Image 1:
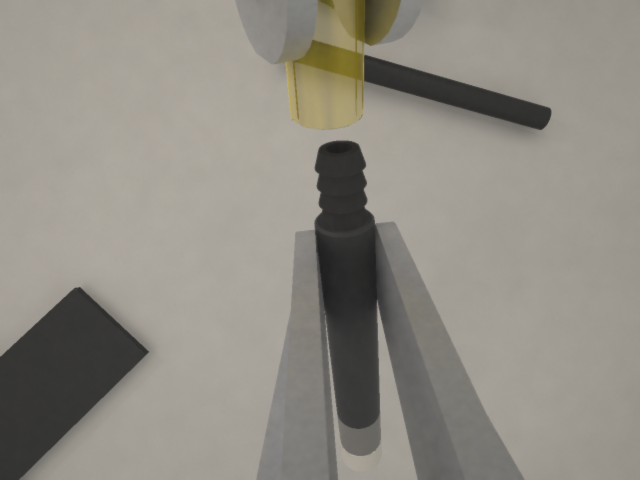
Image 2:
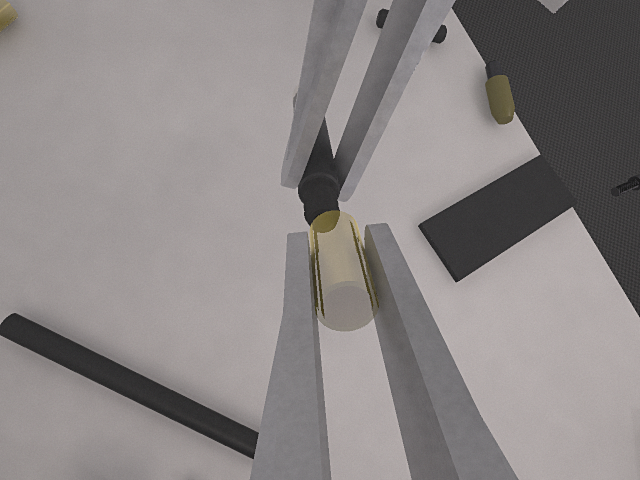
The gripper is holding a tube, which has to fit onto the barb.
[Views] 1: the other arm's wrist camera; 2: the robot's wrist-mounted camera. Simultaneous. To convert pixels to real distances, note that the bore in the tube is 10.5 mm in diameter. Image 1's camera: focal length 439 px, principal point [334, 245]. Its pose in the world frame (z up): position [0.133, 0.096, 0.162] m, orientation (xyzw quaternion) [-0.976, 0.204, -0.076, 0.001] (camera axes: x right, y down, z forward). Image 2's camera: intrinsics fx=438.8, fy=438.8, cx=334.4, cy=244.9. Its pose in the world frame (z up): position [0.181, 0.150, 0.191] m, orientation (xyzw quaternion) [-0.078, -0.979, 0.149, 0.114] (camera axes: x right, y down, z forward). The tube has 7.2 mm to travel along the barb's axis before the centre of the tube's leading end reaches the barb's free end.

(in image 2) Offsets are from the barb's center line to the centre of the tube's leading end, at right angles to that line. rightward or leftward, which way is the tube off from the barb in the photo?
rightward

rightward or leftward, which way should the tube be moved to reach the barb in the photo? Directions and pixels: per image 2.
leftward

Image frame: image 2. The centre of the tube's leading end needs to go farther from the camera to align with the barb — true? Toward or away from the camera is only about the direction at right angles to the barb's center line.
yes

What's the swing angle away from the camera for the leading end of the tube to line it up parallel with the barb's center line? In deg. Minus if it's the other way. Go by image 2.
-6
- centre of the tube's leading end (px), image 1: [327, 114]
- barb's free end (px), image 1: [338, 148]
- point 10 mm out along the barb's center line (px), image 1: [335, 94]
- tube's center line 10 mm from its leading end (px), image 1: [324, 55]
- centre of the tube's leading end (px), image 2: [333, 232]
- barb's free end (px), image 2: [323, 221]
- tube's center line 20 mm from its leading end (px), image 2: [341, 276]
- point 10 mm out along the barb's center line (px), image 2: [325, 242]
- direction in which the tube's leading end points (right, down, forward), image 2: [-0.09, -0.51, 0.85]
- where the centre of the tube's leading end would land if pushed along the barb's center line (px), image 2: [331, 217]
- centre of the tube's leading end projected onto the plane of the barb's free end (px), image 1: [330, 152]
